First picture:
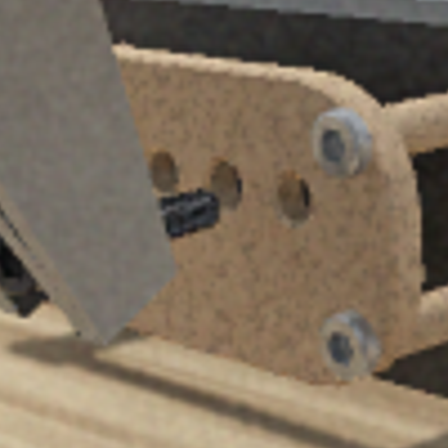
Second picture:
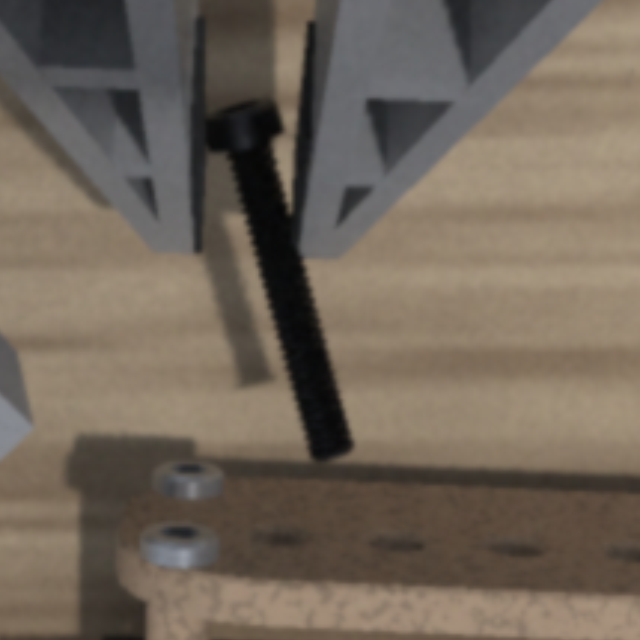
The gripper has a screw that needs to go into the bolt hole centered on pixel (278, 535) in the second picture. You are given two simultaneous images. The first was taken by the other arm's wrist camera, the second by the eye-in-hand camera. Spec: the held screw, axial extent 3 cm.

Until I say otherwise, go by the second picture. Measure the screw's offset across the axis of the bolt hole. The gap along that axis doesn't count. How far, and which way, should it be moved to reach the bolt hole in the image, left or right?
4 mm left
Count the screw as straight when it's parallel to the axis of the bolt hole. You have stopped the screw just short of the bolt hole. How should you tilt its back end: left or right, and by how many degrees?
Right, 17°
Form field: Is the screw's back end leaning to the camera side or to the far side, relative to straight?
The back end leans 6° to the camera side.
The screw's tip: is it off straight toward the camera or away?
Away, by 6°.
